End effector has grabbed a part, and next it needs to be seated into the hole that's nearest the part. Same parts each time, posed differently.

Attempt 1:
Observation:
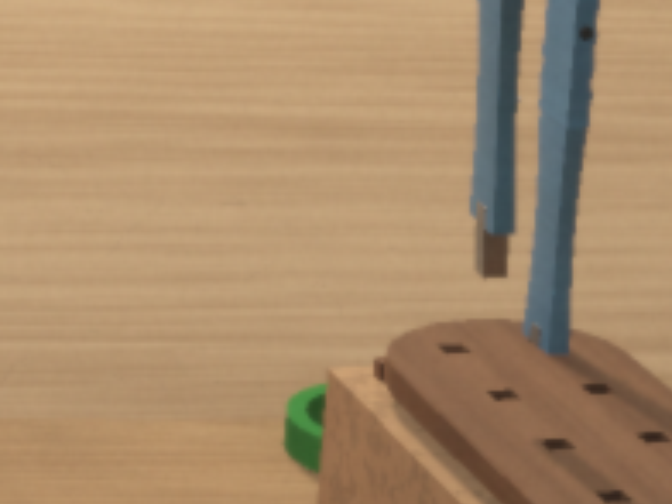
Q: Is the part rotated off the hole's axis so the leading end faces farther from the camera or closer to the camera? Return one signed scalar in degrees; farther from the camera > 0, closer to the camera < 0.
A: 2
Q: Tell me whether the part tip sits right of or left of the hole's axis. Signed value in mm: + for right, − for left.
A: -3.2
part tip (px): [490, 273]
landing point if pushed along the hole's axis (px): [481, 396]
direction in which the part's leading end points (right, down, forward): [-0.05, 0.92, 0.39]

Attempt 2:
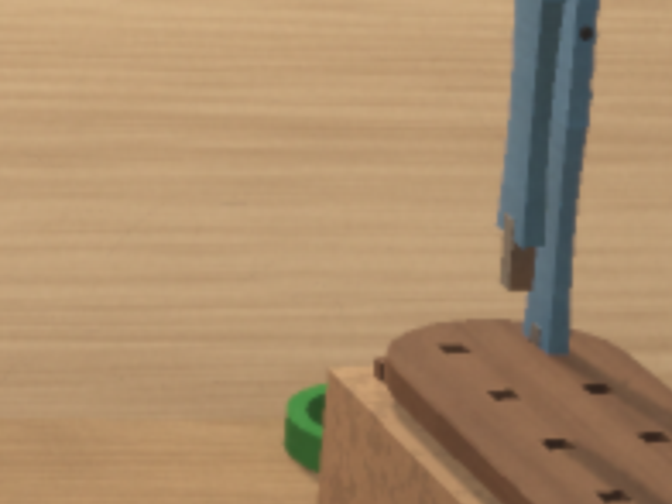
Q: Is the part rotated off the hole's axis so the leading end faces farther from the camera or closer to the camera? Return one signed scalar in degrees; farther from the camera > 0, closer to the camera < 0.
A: 0
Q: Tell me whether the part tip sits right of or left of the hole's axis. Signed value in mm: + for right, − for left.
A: 0.6
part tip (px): [516, 287]
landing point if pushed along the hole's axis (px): [507, 401]
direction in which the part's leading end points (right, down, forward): [-0.09, 0.93, 0.36]

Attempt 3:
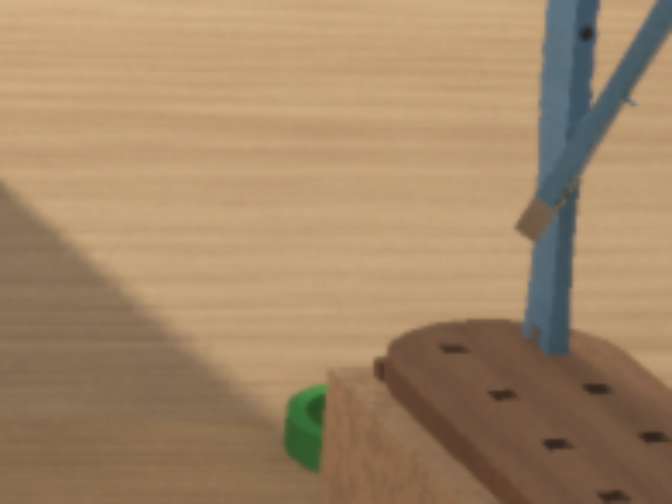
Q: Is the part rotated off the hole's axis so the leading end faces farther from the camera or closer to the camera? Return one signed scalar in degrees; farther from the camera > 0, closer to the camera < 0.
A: 10
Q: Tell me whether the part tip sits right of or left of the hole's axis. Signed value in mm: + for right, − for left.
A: 1.7
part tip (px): [527, 232]
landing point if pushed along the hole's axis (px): [515, 387]
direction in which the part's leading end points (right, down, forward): [-0.50, 0.74, 0.45]
